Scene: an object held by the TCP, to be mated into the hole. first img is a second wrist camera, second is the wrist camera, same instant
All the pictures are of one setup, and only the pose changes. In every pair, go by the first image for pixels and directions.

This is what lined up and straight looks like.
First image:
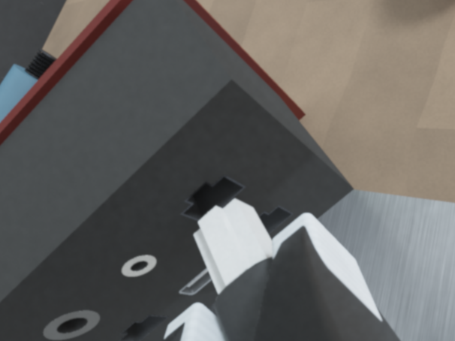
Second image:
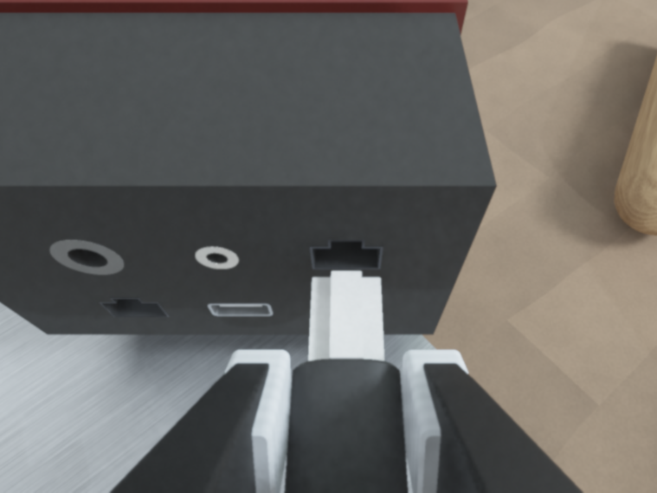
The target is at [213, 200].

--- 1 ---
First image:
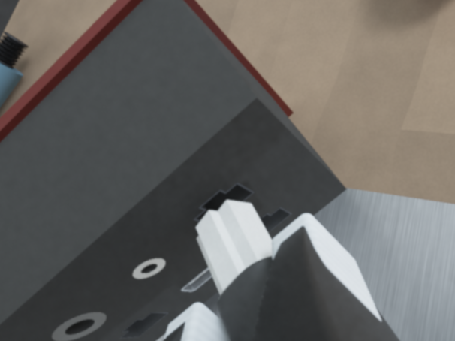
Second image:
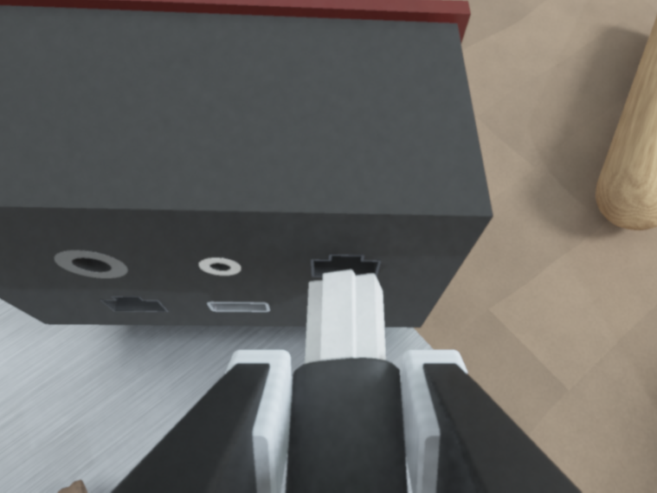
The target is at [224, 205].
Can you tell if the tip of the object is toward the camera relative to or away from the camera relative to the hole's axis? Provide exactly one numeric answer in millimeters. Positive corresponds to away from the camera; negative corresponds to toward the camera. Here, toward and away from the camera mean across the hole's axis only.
-4.6
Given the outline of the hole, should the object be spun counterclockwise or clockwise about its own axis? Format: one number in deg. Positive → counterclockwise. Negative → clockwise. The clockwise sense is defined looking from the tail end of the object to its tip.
-18
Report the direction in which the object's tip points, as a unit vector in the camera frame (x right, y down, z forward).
[-0.43, -0.67, 0.61]

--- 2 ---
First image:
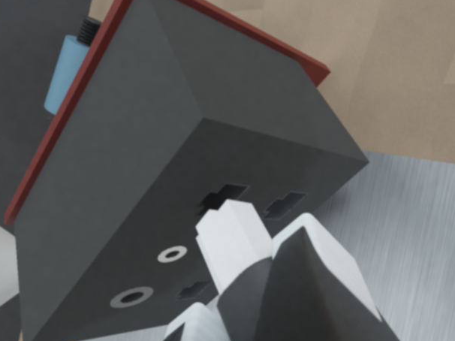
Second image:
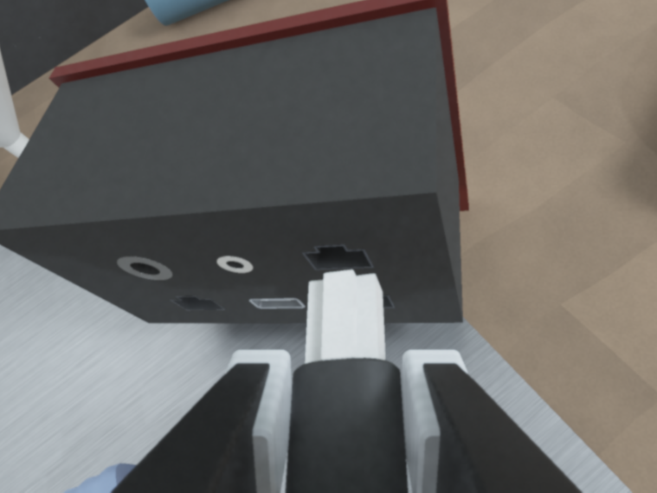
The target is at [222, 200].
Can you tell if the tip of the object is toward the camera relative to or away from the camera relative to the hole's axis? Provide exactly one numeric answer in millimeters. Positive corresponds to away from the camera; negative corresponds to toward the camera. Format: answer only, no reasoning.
-8.6
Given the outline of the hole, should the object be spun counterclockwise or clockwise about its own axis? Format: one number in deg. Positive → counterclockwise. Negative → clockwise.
2
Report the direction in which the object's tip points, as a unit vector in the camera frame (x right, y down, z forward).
[-0.43, -0.67, 0.61]

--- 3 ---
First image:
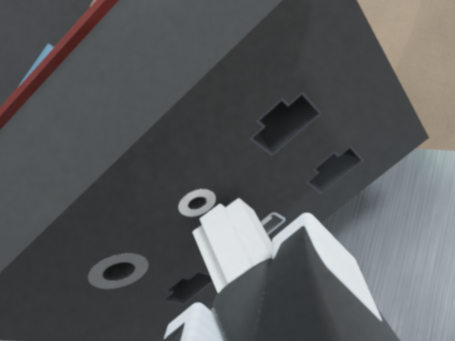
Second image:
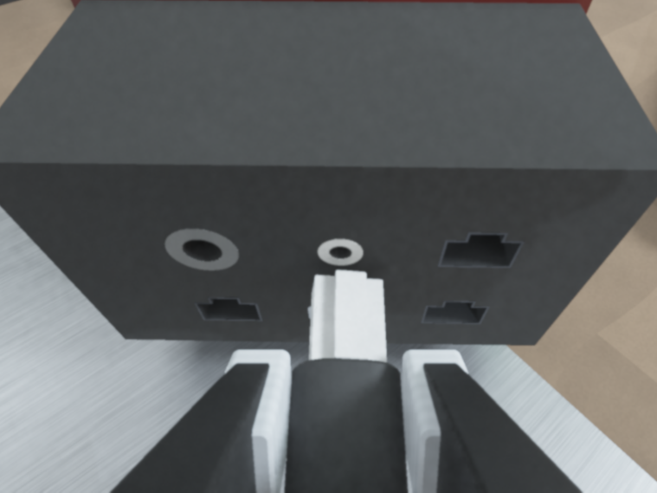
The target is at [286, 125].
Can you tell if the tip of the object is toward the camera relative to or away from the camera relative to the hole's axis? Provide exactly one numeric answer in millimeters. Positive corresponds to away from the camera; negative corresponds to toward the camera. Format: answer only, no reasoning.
12.3
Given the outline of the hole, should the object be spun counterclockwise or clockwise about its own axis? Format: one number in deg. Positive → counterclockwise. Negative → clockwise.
8
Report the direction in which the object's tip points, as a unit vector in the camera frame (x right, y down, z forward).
[-0.43, -0.67, 0.61]
